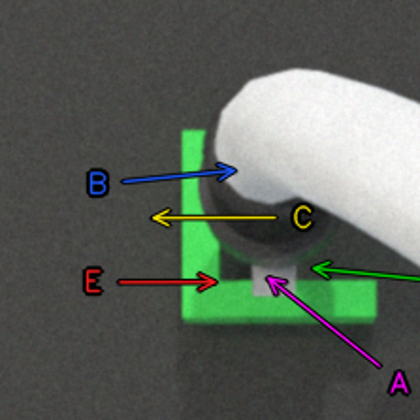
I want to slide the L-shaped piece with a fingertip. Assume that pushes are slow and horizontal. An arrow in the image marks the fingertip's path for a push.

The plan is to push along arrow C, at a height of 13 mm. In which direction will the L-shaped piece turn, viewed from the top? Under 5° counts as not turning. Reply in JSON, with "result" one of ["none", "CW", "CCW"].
{"result": "CCW"}

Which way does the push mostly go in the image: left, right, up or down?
left
